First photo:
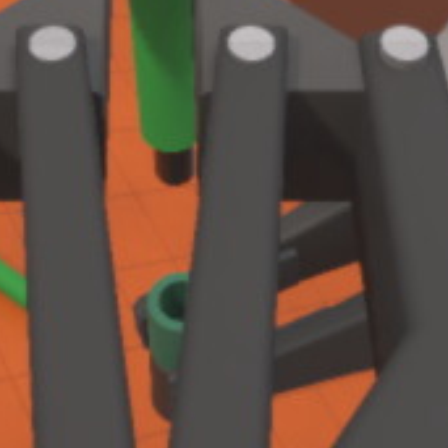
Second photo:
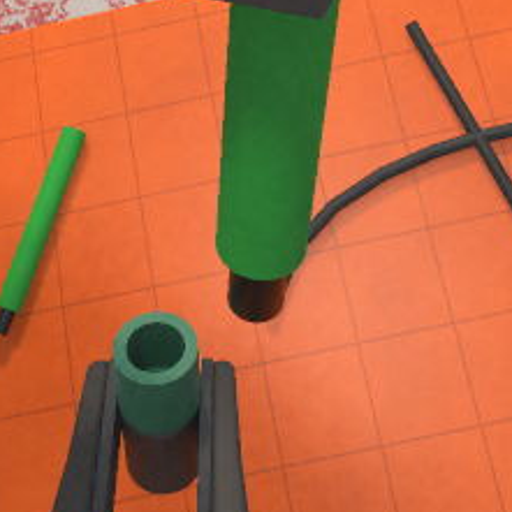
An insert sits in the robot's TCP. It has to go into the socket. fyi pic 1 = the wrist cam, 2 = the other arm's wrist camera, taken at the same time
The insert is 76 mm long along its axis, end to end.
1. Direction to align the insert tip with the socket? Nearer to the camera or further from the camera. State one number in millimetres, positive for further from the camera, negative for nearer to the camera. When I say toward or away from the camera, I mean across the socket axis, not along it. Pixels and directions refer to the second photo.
+4.7
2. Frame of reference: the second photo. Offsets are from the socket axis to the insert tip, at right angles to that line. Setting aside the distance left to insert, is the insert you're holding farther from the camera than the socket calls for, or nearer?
Nearer
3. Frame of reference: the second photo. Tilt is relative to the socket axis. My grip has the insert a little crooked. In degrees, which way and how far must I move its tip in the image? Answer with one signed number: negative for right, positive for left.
-4°
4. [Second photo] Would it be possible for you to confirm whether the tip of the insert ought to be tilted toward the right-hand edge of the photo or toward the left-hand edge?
It ought to be tilted toward the right-hand edge.
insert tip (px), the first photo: (175, 171)
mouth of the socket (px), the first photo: (181, 301)
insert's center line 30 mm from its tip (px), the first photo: (163, 12)
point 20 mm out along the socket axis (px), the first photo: (180, 209)
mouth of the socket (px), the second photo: (155, 347)
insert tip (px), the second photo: (255, 300)
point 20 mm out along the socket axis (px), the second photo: (145, 229)
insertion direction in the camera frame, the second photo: [0.01, 0.80, 0.60]
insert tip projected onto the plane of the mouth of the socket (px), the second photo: (255, 377)
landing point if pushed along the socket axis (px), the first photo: (176, 231)
